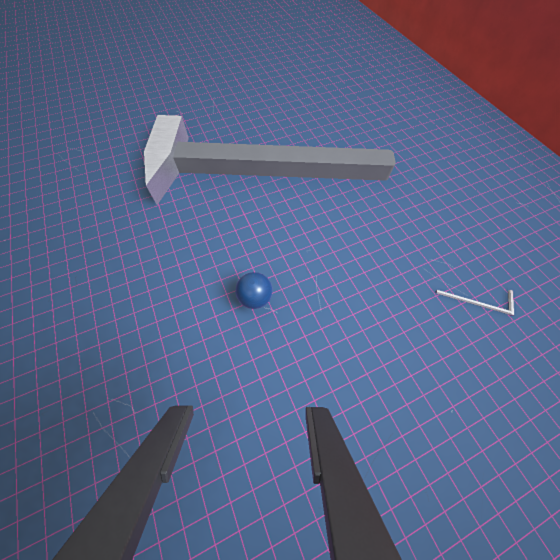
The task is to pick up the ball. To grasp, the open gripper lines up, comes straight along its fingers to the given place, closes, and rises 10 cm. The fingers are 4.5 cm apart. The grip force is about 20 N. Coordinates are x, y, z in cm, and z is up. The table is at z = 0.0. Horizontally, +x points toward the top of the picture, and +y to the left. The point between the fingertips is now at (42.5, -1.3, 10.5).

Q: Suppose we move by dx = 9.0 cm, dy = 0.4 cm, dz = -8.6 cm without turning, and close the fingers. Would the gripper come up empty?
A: No.

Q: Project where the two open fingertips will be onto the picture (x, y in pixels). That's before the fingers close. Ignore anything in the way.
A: (232, 291) and (286, 291)
